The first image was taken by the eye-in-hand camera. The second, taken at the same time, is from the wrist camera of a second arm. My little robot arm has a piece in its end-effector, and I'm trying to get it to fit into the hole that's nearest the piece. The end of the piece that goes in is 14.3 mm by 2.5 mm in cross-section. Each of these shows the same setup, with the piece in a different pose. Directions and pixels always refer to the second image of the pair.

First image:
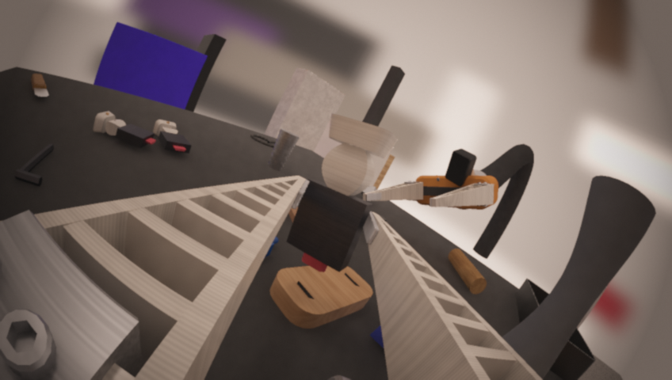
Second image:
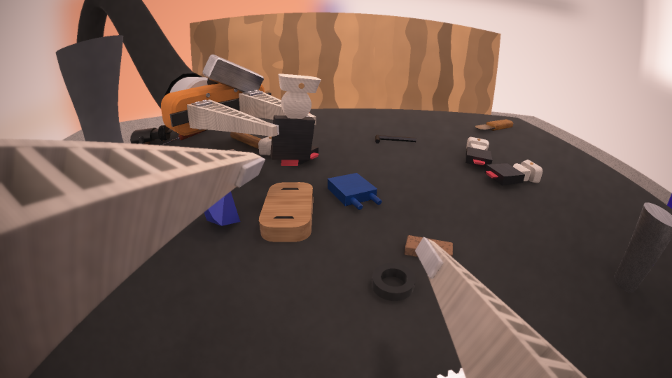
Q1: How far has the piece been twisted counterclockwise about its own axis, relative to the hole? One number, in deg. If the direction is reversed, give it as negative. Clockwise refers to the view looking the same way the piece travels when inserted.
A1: 17
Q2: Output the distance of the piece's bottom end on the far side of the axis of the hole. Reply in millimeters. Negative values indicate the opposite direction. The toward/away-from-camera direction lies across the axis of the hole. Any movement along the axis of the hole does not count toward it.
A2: 5.3
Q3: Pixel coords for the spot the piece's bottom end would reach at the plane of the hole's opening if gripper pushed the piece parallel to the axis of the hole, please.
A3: (290, 185)
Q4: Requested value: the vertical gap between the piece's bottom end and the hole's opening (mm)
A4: 18.7 mm

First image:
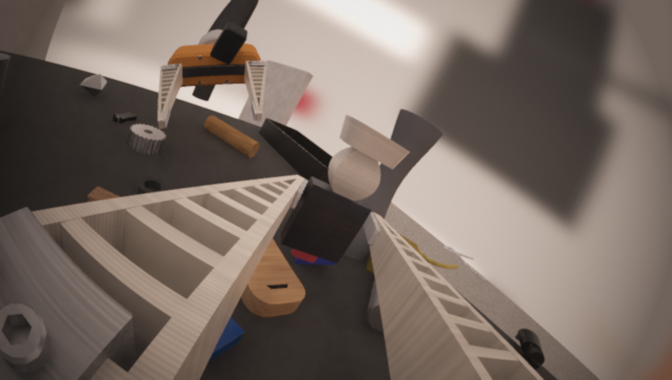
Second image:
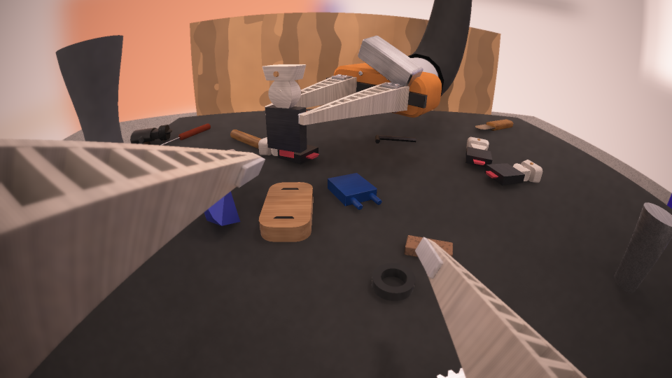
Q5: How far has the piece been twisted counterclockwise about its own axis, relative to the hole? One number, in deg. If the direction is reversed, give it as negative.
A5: -27
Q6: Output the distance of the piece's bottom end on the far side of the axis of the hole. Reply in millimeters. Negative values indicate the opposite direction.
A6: 4.4
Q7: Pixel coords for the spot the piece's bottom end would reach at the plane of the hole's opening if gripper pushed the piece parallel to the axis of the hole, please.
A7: (289, 186)
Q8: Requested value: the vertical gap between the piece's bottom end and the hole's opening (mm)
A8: 27.0 mm

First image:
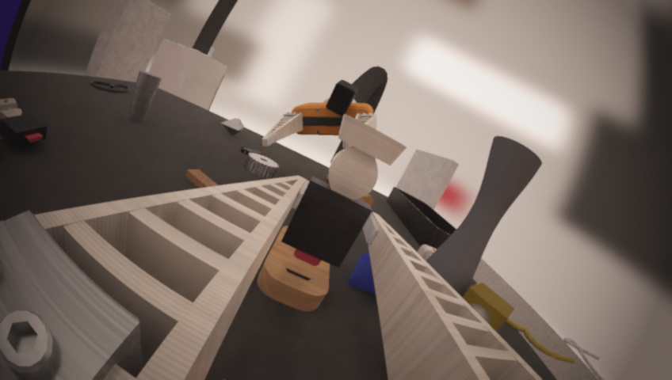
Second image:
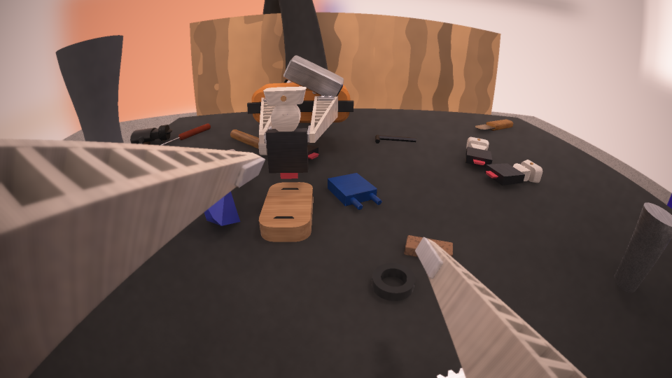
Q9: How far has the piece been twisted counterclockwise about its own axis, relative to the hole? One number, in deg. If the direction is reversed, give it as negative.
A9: 0
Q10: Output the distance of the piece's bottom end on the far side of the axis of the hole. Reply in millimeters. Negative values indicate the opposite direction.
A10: 0.0
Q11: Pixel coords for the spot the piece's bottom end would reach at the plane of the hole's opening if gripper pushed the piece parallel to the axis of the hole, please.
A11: (290, 188)
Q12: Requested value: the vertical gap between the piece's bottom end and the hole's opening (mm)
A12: 9.8 mm
